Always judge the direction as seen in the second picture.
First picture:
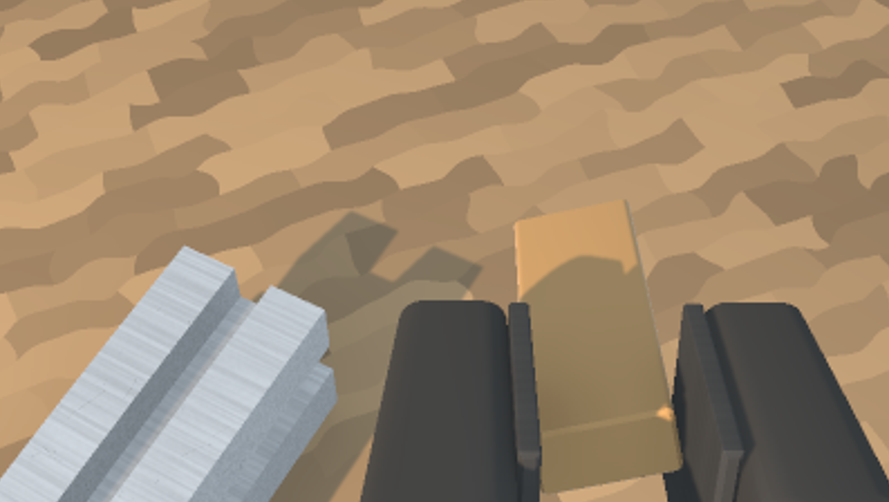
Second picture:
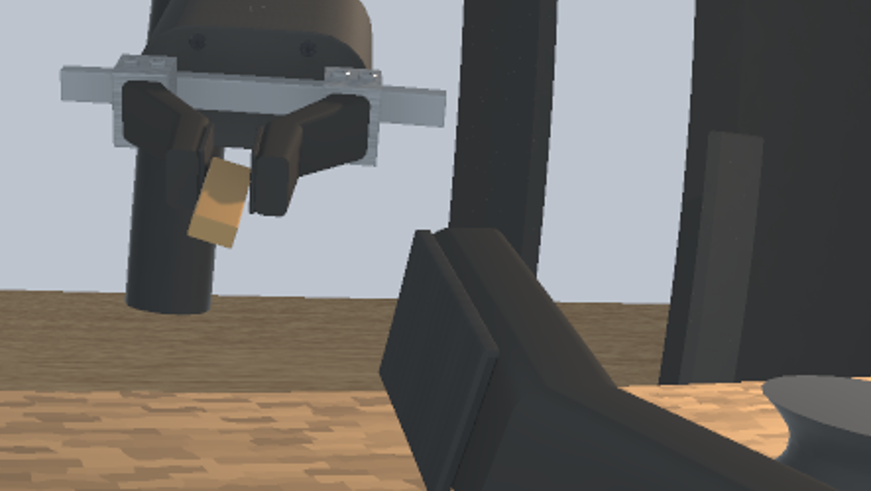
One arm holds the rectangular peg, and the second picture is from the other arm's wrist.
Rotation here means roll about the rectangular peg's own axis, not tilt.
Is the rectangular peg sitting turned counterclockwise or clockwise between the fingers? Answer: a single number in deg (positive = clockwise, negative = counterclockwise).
14
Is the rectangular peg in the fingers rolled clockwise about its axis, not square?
yes
